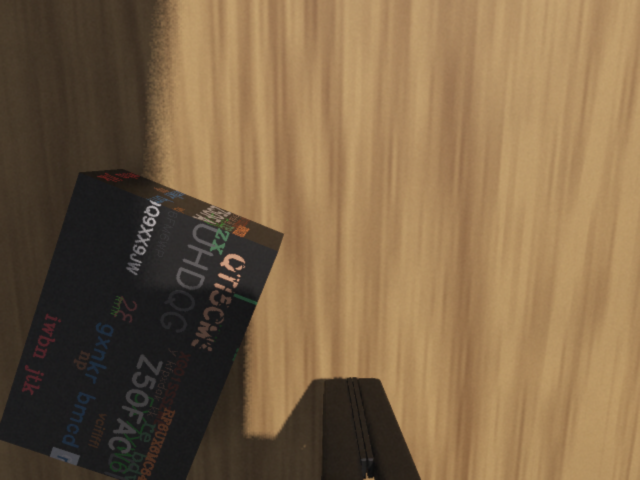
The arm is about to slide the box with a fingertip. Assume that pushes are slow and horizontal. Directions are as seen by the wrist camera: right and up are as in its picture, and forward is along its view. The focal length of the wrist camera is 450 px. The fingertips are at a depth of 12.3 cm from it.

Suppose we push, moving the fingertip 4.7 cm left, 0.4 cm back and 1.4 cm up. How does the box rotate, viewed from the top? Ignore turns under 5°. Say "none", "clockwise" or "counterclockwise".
none
